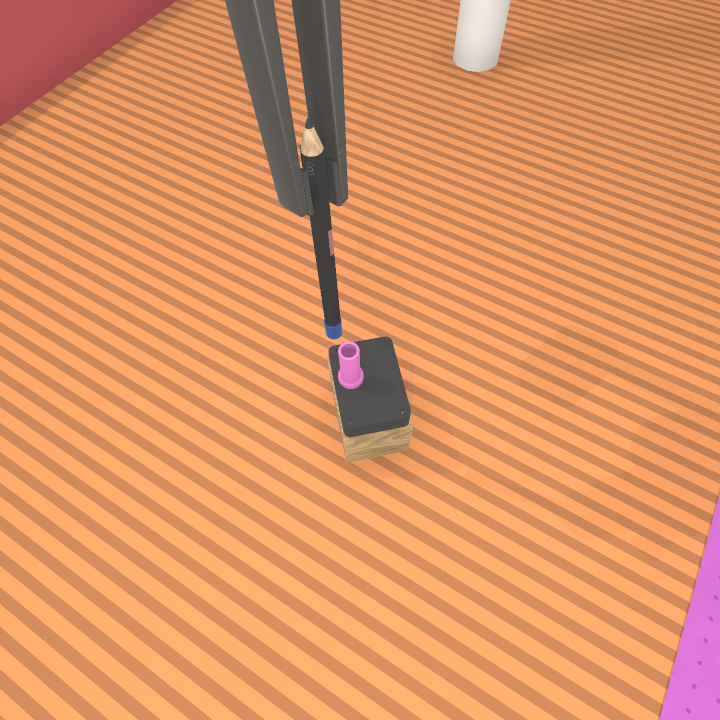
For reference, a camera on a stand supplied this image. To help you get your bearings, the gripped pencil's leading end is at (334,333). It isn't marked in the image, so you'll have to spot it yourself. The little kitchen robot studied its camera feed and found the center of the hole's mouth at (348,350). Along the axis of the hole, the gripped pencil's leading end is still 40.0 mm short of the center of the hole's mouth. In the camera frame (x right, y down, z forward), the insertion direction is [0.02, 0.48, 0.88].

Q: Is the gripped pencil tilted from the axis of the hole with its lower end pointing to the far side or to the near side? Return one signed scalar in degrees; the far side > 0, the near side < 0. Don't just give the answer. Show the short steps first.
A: If it were straight, the gripped pencil would be seen about 32° from end-on
It's seen about 32° from end-on
Its upper end leans 32 - 32 = 0°
So: 0
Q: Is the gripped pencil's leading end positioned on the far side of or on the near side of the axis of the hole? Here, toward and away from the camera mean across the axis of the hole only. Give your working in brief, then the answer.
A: Lower end at (334,333), hole at (348,350)
Gap along the axis ≈ 40.0 mm
Pushed straight in, it lands at (338,368)
Its miss has a component of 17.2 px to the near side
Scale that way ≈ 1.45 px/mm
Offset = 17.2 / 1.45 = 11.9 mm
So: Near side
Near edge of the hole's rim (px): (349,357)
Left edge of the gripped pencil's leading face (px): (327,333)
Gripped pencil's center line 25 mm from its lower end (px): (330,305)
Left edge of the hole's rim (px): (340,351)
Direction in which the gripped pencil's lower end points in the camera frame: [0.02, 0.48, 0.88]
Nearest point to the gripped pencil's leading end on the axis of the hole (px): (345,313)
